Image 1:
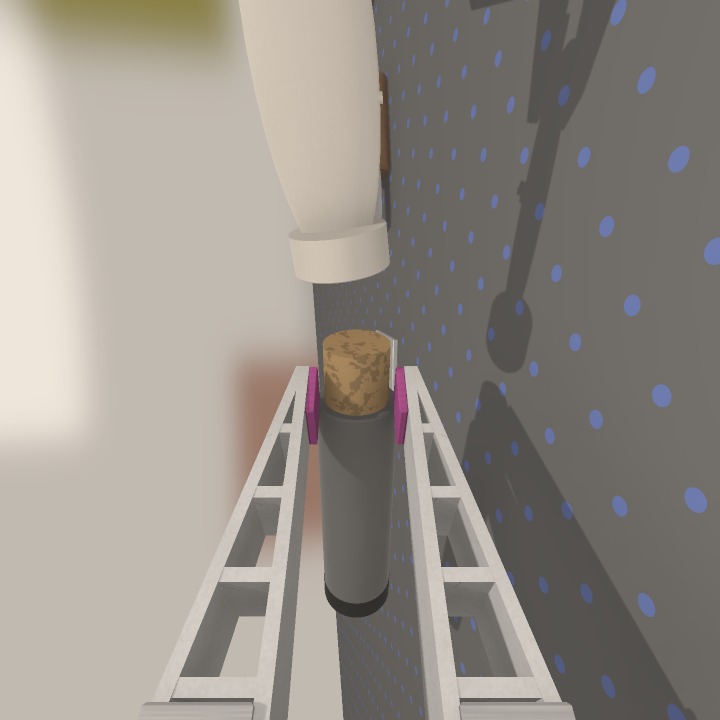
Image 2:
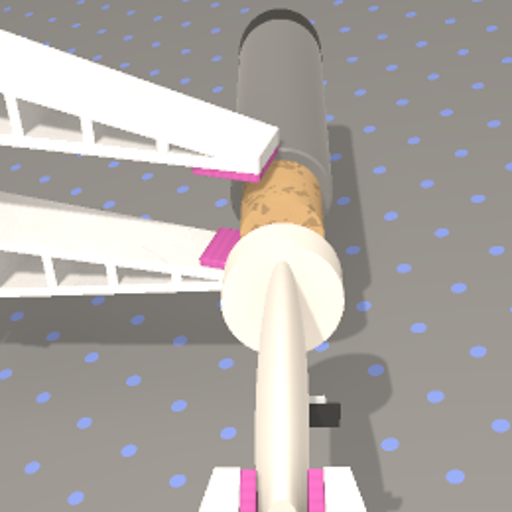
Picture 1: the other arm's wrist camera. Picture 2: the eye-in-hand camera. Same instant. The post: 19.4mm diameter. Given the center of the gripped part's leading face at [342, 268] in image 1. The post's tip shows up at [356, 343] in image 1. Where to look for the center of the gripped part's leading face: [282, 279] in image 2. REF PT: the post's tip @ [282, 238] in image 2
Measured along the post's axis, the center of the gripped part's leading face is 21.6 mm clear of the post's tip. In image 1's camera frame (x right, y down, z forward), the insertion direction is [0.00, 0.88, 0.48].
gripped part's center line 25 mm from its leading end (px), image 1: [328, 165]
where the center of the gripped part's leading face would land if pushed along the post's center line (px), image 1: [343, 343]
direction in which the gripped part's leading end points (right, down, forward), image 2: [0.01, -0.64, 0.77]
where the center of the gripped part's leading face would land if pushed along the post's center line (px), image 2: [281, 224]
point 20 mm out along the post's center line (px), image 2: [282, 289]
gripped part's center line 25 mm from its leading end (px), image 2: [282, 340]
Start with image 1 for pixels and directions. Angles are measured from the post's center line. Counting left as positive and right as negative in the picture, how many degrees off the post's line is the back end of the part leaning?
7°
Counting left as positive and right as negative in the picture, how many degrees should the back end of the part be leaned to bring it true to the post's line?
-7°
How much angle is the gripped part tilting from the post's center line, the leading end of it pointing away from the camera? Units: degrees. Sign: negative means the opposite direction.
0
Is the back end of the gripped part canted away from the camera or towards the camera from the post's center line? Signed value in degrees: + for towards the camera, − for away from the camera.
0
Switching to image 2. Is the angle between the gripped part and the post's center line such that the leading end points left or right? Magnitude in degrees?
0 degrees
